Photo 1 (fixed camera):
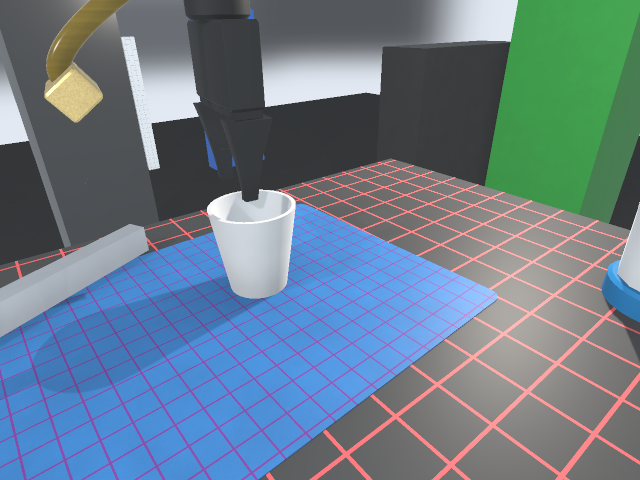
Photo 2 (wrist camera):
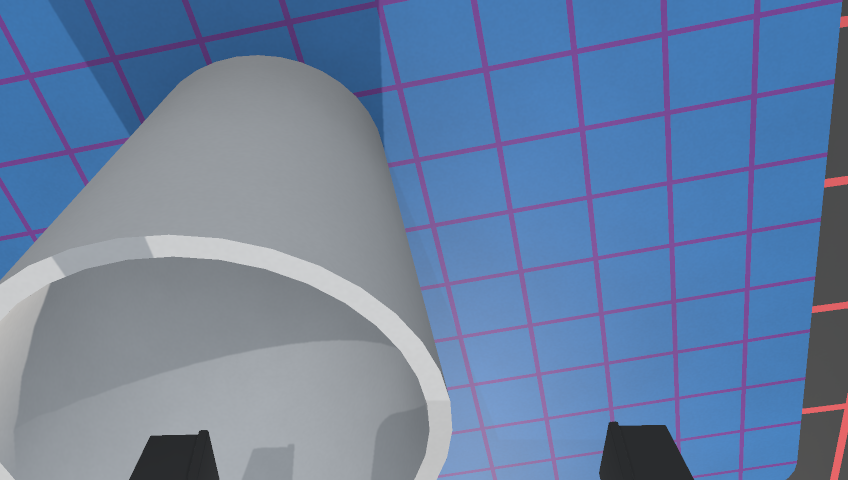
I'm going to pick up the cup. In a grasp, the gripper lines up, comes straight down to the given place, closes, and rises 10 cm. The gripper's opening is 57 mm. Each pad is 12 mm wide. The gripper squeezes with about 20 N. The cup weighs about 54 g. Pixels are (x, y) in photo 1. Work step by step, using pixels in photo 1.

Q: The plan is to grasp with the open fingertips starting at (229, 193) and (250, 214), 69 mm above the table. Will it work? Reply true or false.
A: Way in: clear.
The fingers overlap it by 9 mm from their tips.
Width at the pads: 5 mm
Once gripped, the pads press on it about 5° from head-on.
Weight: about 54 g
Center of mass: (255, 248), 35 mm horizontally from the middle of where it's gripped
The pads can hold that.
Answer: true
